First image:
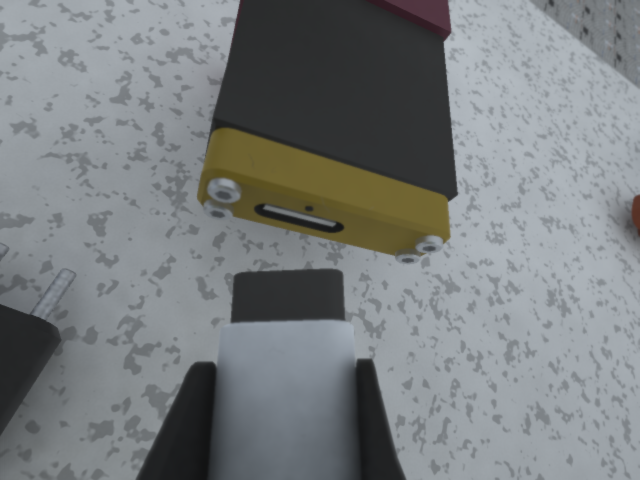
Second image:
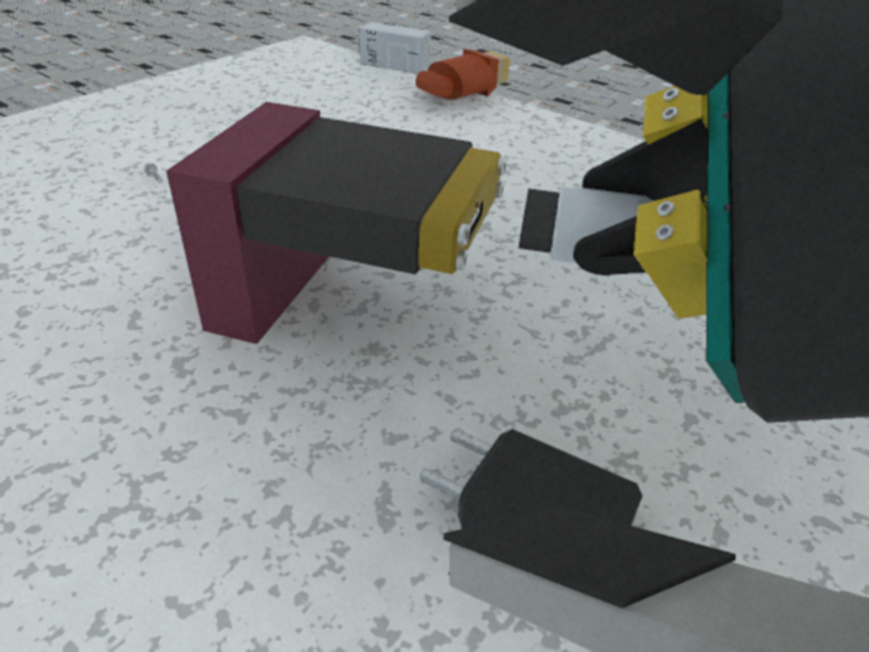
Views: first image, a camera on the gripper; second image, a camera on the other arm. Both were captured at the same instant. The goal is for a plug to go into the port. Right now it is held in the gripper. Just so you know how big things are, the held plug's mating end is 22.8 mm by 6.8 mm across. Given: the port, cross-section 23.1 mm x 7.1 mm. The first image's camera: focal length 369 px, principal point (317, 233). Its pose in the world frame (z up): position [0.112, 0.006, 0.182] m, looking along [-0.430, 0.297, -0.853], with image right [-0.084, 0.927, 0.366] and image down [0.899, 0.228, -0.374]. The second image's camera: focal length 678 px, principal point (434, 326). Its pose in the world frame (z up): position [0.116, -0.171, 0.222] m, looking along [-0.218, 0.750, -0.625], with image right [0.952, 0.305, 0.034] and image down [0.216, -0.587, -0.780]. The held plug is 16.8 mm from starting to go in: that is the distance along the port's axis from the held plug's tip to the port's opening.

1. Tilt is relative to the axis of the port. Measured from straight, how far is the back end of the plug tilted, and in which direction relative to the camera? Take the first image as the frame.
2.4°, away from the camera

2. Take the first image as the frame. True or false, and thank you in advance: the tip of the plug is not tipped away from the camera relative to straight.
True

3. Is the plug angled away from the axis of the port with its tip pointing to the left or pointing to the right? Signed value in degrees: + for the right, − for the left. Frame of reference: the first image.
-6.1

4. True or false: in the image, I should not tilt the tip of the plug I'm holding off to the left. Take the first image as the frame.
True

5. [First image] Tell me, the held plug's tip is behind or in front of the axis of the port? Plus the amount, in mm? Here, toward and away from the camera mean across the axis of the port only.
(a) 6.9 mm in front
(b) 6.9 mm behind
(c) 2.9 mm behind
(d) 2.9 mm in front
a

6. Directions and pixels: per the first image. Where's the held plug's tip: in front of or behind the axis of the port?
in front

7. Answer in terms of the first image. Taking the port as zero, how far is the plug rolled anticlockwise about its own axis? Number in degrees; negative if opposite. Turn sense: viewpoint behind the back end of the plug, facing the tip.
26.0

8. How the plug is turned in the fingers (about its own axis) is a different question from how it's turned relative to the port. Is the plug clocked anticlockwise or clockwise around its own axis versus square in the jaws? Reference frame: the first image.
anticlockwise

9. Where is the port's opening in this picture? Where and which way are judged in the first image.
(300, 219)

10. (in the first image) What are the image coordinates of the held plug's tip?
(288, 274)

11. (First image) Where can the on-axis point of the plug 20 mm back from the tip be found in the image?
(286, 377)

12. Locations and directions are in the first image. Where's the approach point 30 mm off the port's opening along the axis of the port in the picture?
(285, 345)

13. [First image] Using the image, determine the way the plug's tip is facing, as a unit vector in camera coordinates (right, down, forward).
[-0.02, -0.92, 0.38]

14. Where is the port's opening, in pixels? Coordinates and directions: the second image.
(475, 221)

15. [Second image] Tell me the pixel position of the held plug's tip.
(523, 218)

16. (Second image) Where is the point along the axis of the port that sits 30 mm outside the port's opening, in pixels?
(561, 237)

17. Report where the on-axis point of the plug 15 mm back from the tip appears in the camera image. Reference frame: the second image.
(568, 224)

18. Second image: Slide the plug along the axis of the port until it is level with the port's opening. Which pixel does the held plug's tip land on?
(474, 208)

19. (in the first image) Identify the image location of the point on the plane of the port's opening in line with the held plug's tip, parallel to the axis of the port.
(296, 204)

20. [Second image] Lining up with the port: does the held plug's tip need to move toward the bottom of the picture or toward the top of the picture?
down

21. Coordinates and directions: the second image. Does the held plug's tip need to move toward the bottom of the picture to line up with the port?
yes

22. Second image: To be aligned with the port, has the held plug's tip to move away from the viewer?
yes

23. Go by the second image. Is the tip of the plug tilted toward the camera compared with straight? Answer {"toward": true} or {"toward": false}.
{"toward": true}

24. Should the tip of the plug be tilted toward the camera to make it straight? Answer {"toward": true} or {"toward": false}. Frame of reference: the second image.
{"toward": false}
